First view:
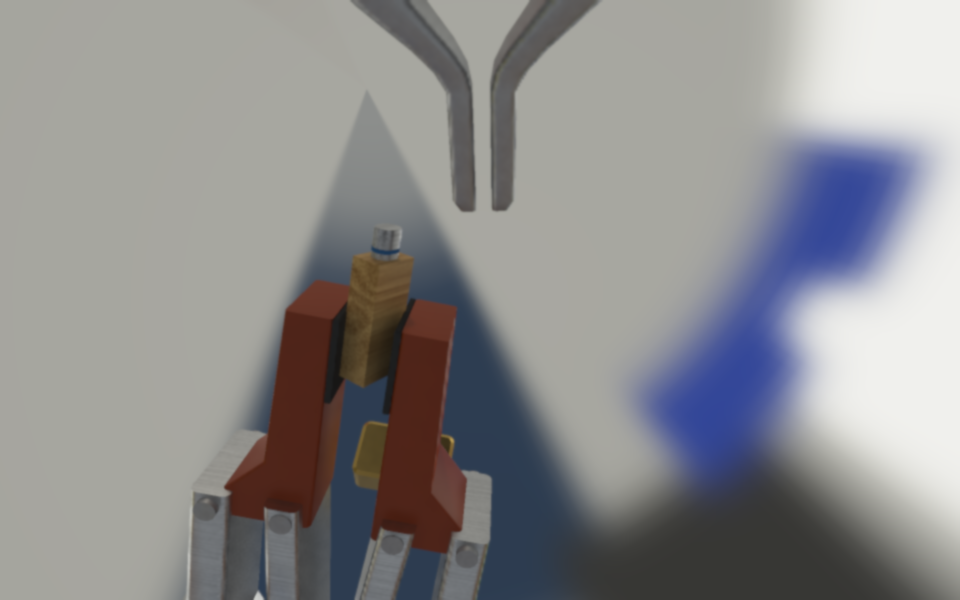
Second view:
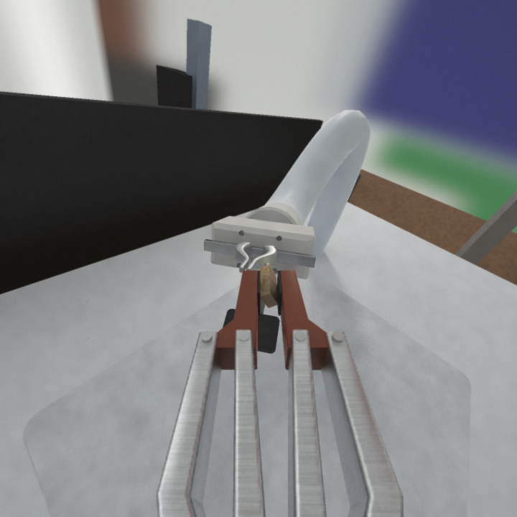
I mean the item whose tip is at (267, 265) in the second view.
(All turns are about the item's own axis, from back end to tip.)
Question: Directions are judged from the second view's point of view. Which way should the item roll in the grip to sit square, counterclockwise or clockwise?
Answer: clockwise

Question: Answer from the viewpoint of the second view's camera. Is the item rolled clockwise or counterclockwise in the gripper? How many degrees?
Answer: 28 degrees counterclockwise
